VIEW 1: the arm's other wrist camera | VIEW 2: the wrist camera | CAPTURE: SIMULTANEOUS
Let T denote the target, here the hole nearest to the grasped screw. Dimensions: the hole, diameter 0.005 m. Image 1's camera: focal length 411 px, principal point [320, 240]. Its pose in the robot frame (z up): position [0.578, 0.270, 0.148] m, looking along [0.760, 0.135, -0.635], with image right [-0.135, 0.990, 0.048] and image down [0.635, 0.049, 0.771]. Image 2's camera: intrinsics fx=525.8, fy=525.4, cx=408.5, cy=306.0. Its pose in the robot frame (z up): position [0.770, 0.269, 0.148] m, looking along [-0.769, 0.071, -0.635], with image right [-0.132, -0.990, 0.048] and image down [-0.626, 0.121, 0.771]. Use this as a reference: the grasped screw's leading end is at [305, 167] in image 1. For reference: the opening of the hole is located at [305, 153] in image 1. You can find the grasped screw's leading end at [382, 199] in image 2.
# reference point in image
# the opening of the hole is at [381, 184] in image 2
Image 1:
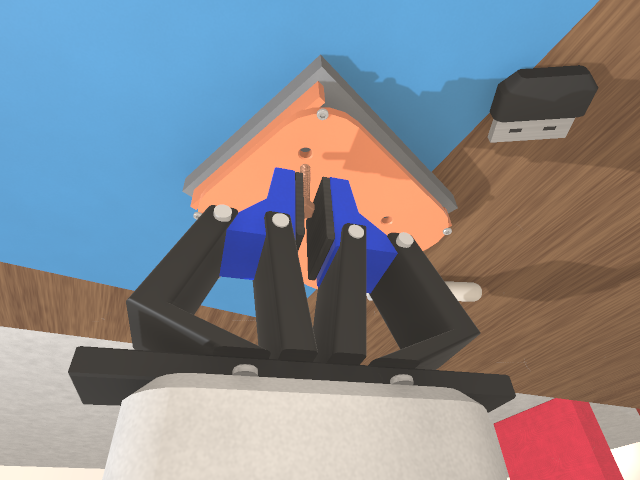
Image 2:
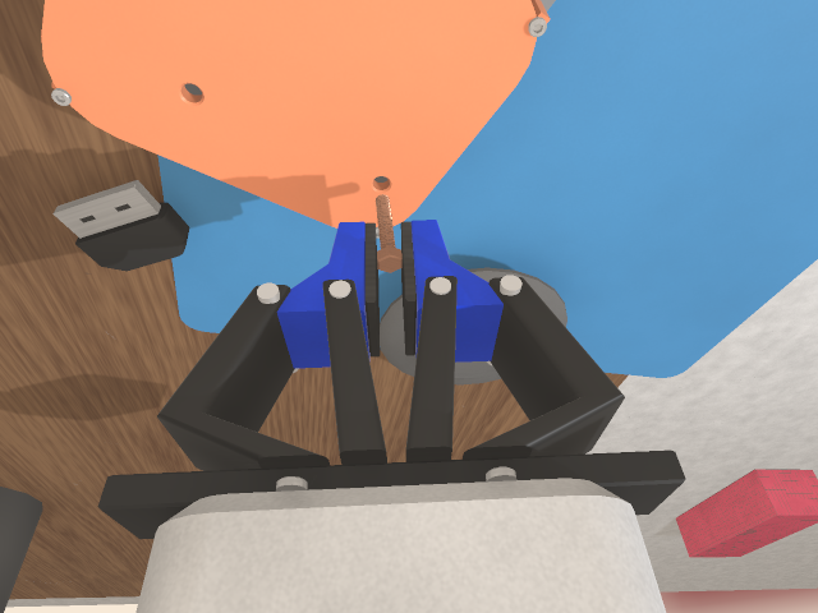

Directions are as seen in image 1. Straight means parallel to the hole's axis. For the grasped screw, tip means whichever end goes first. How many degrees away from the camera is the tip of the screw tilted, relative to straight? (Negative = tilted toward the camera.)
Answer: 4°

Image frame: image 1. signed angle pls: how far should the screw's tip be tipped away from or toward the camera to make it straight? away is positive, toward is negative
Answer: -4°

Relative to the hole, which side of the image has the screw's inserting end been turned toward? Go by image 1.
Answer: Right

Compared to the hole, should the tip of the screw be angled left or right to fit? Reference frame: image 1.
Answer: Left.

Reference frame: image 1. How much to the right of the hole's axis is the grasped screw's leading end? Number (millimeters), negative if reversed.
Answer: 0

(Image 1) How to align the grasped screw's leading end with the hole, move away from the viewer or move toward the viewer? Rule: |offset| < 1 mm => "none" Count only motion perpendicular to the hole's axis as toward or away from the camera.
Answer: none
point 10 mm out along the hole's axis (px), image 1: [306, 171]
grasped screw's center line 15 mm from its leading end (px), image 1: [304, 194]
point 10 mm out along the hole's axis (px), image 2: [381, 206]
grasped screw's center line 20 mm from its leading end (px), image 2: [388, 252]
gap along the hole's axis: 7 mm
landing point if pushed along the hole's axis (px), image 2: [381, 182]
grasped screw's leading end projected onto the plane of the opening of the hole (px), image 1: [304, 154]
